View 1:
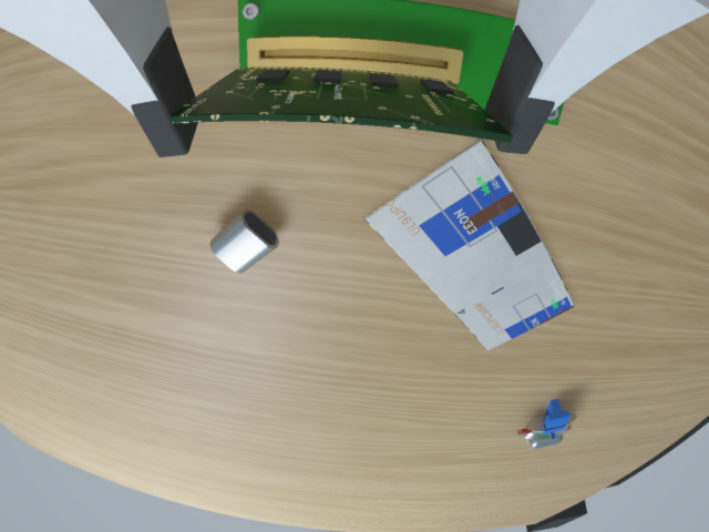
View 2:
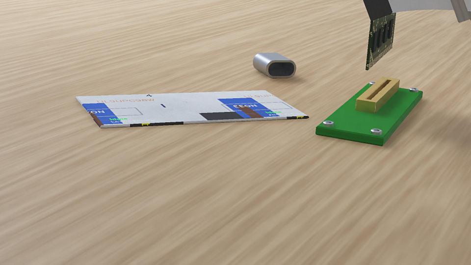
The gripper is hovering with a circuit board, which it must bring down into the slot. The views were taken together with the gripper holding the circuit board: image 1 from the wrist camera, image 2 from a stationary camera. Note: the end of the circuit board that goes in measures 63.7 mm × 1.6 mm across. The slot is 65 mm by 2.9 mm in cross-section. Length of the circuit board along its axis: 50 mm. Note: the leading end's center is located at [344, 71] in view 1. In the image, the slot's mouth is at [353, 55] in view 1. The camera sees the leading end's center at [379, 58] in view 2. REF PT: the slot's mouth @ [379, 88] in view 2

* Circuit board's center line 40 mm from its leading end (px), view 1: [343, 105]
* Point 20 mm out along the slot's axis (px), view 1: [349, 64]
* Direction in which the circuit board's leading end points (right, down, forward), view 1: [-0.01, -0.64, 0.77]
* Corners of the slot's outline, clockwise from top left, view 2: [365, 98], [387, 78], [391, 79], [370, 99]
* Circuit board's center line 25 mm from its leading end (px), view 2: [383, 19]
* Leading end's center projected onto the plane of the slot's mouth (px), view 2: [376, 87]
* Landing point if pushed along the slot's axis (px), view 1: [348, 62]
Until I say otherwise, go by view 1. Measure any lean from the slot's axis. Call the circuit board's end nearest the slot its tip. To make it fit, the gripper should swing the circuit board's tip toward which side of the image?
Right
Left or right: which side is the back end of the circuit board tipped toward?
Right
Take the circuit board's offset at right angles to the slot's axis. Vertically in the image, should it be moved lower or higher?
Higher
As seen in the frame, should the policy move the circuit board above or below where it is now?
Above
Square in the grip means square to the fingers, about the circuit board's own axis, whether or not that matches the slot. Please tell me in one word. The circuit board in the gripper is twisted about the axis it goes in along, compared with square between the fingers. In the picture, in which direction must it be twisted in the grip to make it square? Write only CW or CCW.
CCW
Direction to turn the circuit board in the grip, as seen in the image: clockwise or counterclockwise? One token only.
counterclockwise
